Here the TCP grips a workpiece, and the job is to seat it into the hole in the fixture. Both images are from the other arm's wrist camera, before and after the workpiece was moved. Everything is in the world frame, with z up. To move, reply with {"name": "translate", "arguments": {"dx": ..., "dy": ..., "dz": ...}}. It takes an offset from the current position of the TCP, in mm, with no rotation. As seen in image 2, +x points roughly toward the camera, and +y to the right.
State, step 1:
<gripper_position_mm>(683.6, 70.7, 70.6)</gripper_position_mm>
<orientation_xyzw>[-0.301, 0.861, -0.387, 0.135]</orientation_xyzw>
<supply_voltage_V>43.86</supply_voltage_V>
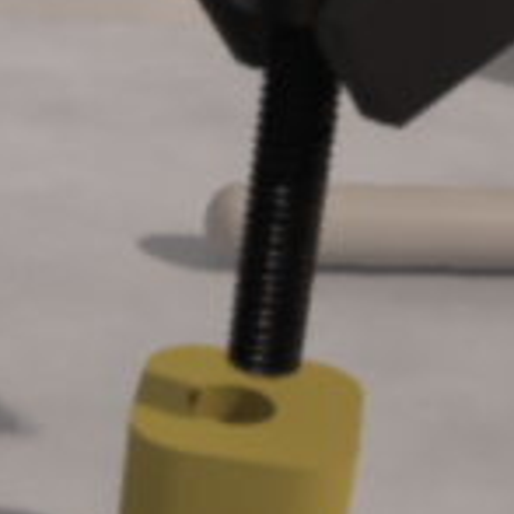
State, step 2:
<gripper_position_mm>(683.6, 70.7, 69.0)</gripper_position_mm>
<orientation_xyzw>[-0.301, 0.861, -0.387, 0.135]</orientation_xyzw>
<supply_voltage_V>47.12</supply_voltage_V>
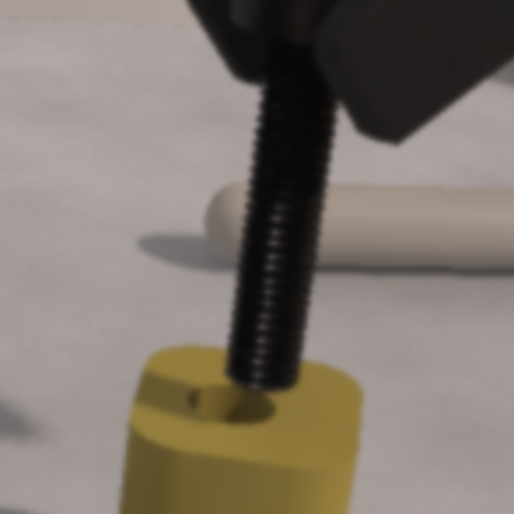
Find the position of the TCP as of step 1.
(683.6, 70.7, 70.6)
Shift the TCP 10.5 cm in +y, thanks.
{"name": "translate", "arguments": {"dx": 0.0, "dy": 105.0, "dz": 0.0}}
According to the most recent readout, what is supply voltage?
47.12 V
